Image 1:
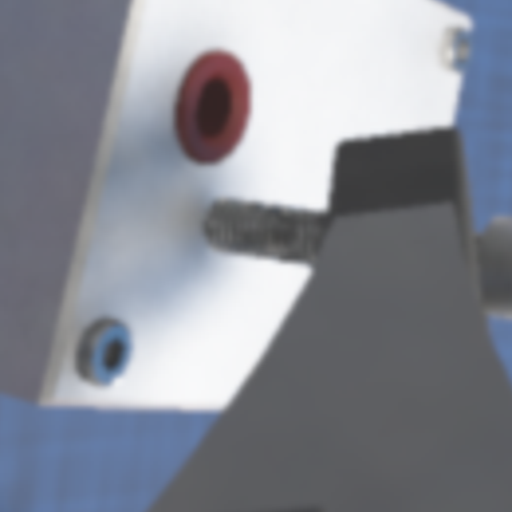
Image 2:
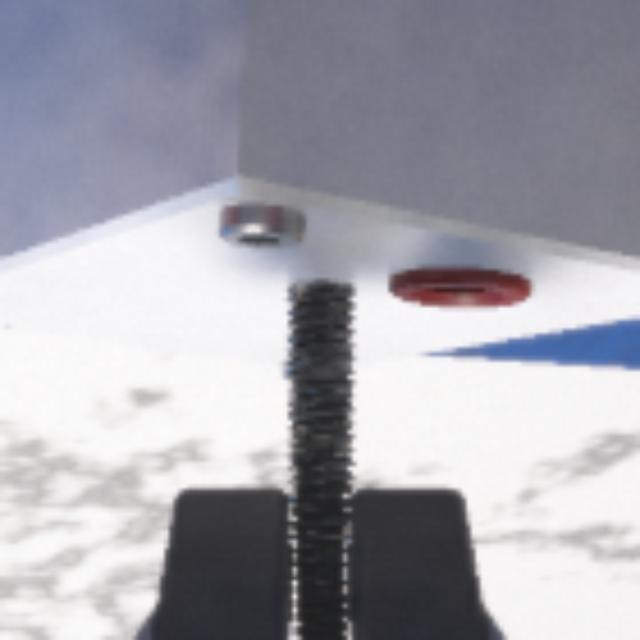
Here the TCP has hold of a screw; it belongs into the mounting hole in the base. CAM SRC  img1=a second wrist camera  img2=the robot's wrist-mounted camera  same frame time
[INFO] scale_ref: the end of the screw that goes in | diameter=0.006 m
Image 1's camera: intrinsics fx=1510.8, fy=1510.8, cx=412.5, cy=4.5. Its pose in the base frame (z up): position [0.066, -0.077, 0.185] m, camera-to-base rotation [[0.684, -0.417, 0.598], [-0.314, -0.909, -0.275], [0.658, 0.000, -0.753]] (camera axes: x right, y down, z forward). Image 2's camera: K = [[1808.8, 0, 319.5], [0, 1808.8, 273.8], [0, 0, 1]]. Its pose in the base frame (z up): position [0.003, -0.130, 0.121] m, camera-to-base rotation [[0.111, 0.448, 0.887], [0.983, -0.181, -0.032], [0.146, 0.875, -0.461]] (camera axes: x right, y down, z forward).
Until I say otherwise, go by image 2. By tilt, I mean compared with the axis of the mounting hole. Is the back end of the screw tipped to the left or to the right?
right
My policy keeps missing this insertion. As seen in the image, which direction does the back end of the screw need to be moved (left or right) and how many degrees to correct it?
Left, 2.5 degrees
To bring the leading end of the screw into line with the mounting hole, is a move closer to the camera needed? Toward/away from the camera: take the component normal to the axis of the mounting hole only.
no
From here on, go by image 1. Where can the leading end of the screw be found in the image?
(219, 224)
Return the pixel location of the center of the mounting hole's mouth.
(220, 108)
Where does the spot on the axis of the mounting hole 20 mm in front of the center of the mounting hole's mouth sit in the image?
(384, 132)
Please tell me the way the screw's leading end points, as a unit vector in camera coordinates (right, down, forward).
[-0.86, -0.04, 0.51]
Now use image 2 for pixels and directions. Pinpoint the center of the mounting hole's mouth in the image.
(459, 296)
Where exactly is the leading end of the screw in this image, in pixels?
(321, 285)
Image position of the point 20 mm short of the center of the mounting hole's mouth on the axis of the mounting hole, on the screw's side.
(452, 532)
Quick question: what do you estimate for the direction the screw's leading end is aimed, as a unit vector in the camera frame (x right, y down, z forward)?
[0.00, -0.98, 0.19]
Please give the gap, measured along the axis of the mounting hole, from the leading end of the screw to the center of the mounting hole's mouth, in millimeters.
0.3 mm
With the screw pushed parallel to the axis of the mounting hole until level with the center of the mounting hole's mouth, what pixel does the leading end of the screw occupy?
(321, 282)
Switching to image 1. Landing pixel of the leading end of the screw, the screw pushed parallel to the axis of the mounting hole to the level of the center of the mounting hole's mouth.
(217, 223)
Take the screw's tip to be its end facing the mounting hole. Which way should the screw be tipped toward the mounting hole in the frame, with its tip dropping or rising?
rising
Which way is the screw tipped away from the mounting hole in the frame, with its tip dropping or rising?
dropping
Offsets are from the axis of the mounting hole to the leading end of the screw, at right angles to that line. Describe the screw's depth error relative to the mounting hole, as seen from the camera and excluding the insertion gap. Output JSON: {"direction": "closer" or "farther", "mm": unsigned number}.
{"direction": "farther", "mm": 3.2}
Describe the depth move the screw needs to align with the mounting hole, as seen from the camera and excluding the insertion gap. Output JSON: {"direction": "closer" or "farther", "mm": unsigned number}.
{"direction": "closer", "mm": 3.2}
